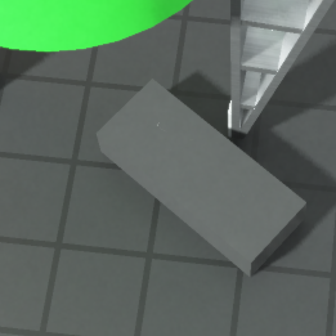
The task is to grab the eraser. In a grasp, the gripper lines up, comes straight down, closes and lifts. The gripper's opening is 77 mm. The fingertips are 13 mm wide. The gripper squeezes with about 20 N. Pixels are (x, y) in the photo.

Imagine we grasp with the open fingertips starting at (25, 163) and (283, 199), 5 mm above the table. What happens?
A finger hits the eraser on the way in.
